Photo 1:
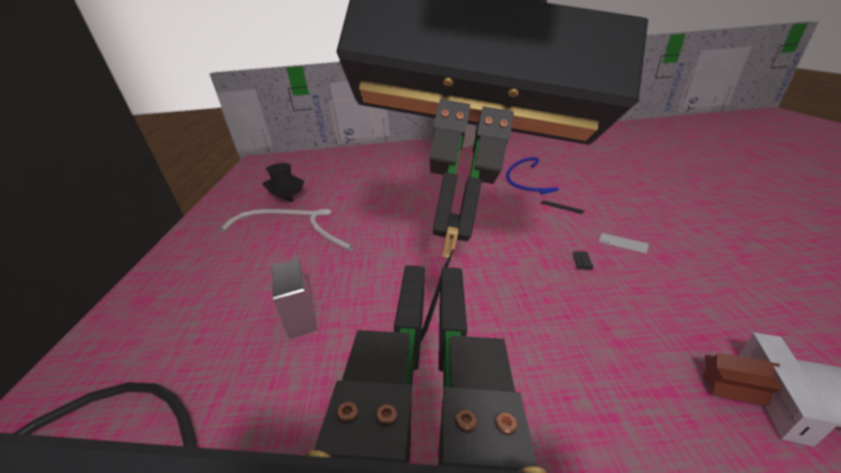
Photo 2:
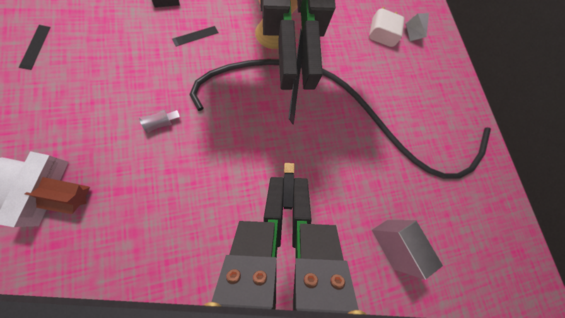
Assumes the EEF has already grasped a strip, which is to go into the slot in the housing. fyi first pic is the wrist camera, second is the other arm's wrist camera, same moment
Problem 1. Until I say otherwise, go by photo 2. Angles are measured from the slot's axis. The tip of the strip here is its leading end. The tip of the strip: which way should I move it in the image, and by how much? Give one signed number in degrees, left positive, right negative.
-5.2°

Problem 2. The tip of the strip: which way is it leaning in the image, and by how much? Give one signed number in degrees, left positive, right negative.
5.2°

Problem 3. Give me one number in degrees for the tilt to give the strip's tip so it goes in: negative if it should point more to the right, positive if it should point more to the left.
-5.2°

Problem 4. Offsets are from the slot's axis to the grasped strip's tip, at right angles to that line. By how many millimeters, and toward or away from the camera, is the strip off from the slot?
6.1 mm toward the camera.
